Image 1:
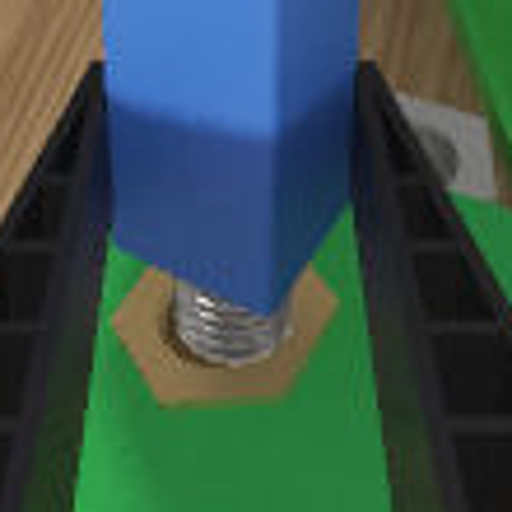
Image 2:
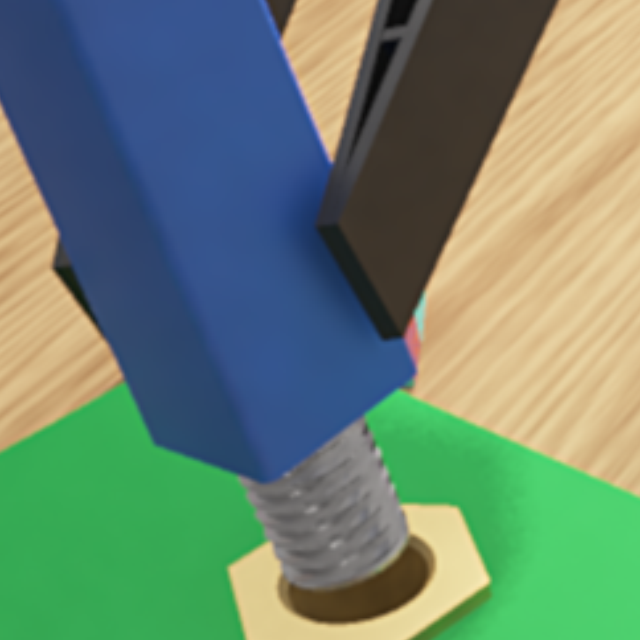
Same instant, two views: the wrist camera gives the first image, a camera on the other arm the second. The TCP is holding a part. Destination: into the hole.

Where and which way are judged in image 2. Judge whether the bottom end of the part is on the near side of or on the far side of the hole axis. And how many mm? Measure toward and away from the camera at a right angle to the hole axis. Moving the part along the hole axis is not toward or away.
3.0 mm to the far side
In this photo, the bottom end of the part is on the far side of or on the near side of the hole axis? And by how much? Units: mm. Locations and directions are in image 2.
3.0 mm to the far side
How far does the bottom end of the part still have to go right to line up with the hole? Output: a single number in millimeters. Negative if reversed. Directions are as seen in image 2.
0.4
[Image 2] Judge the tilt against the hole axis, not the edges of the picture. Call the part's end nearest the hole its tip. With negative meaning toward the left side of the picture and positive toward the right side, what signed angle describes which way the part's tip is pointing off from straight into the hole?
+8°
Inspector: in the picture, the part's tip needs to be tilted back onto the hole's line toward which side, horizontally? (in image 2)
Left
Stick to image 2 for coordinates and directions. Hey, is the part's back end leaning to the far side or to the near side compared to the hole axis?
Far side
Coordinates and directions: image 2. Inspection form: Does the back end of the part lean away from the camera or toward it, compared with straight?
The back end leans 3° away from the camera.
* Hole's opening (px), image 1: (222,310)
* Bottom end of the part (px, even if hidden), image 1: (233,318)
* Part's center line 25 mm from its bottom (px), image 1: (233,191)
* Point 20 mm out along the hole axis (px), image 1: (197,215)
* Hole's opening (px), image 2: (356,574)
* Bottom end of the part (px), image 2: (347,551)
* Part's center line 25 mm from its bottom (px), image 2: (267,368)
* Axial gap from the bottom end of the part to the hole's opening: 1.3 mm
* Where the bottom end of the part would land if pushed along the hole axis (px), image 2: (349,560)
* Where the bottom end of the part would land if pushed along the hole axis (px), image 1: (235,324)
